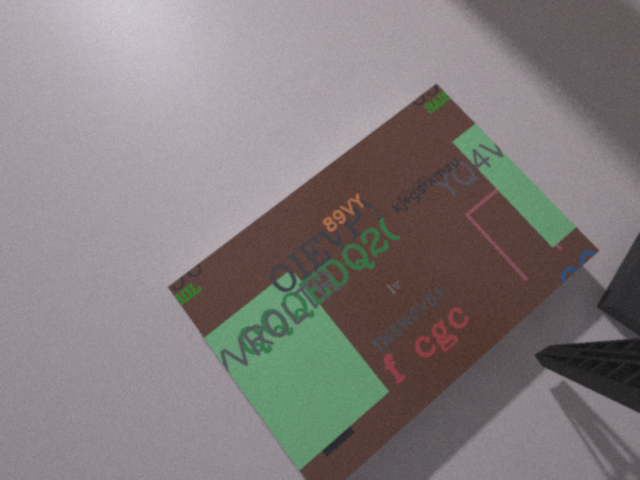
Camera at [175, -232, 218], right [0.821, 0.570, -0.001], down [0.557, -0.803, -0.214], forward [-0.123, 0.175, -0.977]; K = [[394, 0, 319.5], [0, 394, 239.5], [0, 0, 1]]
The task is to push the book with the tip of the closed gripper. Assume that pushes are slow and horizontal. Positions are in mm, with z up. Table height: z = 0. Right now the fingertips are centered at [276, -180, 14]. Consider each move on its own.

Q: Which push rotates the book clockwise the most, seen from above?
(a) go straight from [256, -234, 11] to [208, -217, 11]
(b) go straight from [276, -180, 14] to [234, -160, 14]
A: (a)

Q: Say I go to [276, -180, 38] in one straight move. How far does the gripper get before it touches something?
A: All the way

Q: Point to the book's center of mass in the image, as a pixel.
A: [382, 271]

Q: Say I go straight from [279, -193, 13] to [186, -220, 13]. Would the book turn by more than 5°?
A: Yes.

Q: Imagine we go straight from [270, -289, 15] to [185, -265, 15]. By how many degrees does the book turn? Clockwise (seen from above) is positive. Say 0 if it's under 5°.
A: 18

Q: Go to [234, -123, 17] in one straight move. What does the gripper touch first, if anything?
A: The book

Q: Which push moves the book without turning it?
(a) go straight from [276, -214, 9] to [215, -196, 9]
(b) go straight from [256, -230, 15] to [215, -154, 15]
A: (a)
